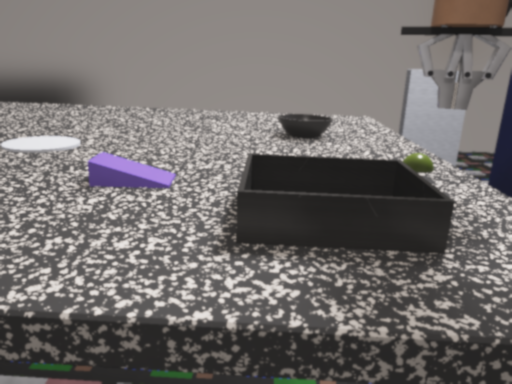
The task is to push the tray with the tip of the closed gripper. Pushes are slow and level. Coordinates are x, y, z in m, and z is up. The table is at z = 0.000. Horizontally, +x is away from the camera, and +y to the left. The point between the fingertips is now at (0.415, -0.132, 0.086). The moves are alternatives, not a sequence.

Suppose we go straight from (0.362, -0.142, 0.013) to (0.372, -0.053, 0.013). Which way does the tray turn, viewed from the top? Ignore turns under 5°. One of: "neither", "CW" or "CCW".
neither

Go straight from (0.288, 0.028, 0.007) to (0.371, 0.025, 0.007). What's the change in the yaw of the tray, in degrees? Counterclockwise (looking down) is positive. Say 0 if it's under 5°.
-29

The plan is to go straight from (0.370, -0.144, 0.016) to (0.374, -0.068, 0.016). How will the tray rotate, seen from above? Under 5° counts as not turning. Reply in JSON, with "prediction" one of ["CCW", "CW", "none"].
{"prediction": "none"}

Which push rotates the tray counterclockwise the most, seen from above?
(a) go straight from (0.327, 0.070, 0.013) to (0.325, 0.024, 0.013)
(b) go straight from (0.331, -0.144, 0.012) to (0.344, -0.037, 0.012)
(a)

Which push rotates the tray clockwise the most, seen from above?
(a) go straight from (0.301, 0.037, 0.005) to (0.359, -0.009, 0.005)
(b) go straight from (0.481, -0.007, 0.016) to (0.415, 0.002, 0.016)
(a)
